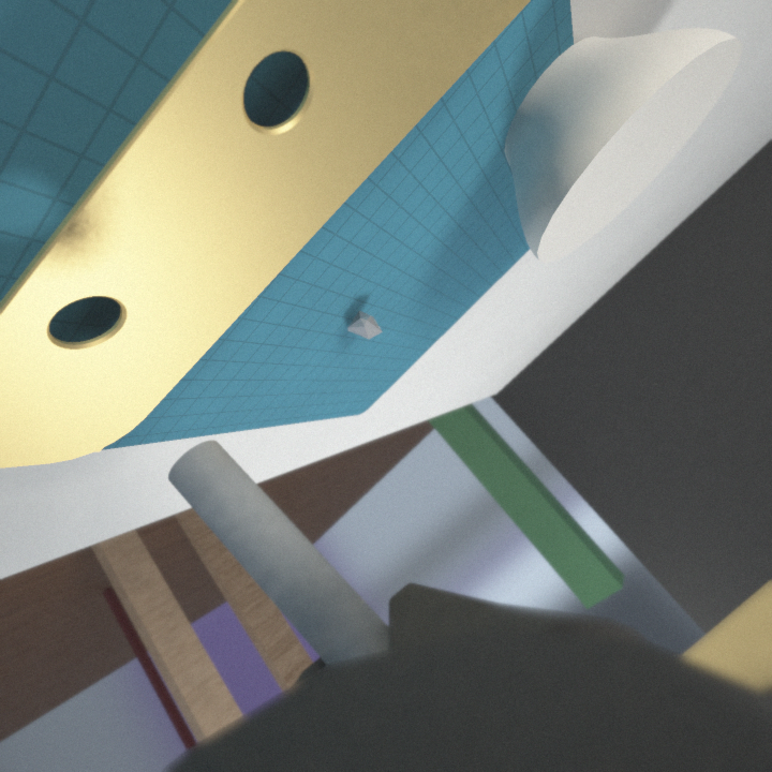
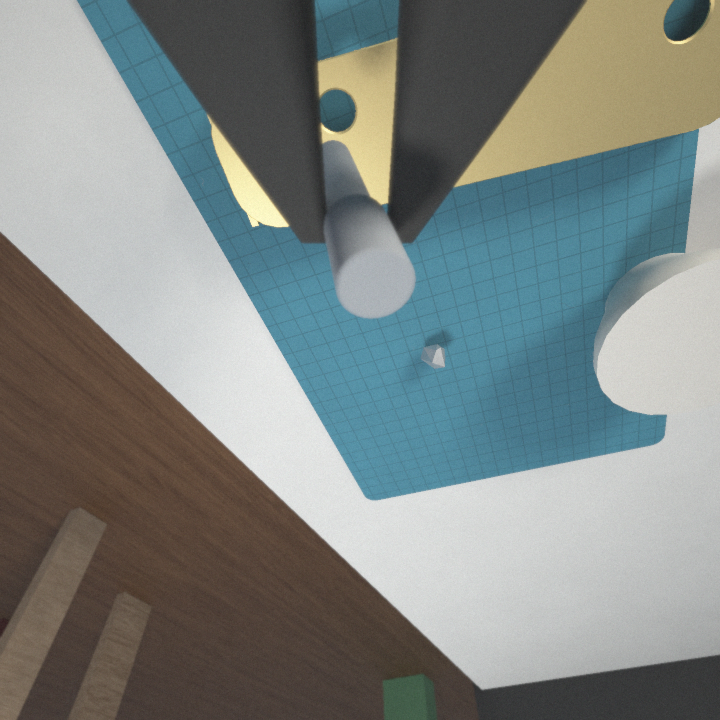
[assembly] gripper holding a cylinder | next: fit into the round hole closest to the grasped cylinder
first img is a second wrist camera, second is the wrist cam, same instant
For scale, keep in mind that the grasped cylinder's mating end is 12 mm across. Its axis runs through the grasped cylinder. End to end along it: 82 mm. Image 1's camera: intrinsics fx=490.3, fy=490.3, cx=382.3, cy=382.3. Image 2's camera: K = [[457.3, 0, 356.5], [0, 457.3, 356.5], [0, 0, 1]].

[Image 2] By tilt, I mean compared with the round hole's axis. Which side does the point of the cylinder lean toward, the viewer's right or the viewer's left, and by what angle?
The viewer's left, 8.0°
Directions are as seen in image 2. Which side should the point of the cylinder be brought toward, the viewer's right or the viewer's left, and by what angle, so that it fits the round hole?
The viewer's right, 8.0°
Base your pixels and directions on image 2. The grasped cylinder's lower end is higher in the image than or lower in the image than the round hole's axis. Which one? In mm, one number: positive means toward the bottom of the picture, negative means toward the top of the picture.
6.9
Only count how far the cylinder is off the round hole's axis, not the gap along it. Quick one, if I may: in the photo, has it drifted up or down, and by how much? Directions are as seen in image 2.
Down, 6.9 mm
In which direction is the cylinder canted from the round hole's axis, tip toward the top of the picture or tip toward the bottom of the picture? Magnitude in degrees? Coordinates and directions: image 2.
Down, 0.3°
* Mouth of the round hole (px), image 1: (89, 323)
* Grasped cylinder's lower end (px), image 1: (194, 461)
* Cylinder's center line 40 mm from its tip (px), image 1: (326, 609)
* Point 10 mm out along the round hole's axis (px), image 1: (110, 357)
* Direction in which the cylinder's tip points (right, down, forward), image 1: [-0.72, -0.64, 0.28]
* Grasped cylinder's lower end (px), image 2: (332, 159)
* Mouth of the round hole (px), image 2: (336, 111)
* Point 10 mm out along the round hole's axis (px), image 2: (335, 117)
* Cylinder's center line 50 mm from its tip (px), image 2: (353, 219)
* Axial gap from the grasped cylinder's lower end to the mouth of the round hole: 37.4 mm
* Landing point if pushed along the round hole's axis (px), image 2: (336, 131)
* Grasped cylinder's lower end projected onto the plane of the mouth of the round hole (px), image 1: (111, 333)
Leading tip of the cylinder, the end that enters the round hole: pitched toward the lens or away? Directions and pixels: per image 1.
Away
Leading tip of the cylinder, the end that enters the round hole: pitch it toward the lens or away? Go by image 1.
Toward the lens
